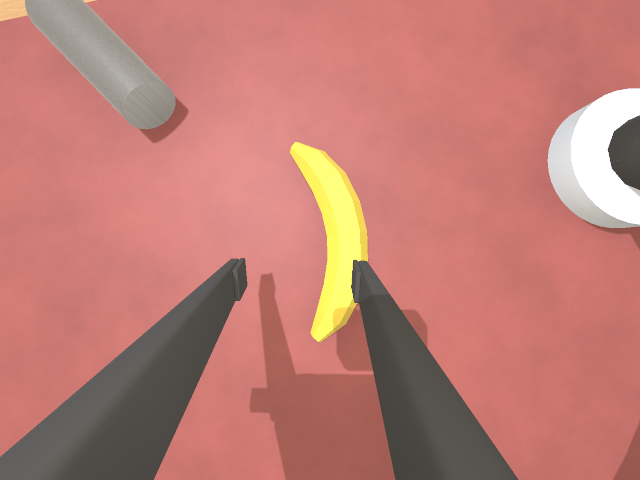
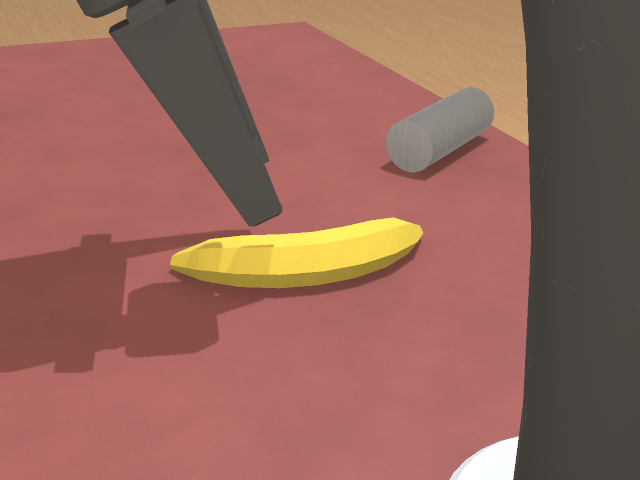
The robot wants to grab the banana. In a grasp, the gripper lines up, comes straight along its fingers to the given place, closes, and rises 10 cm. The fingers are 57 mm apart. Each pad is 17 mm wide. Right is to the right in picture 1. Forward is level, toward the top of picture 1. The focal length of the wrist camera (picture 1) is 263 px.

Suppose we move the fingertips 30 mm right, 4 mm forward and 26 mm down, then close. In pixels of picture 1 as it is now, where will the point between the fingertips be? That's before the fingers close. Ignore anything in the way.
(348, 264)

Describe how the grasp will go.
It's held firmly, and lifts cleanly.
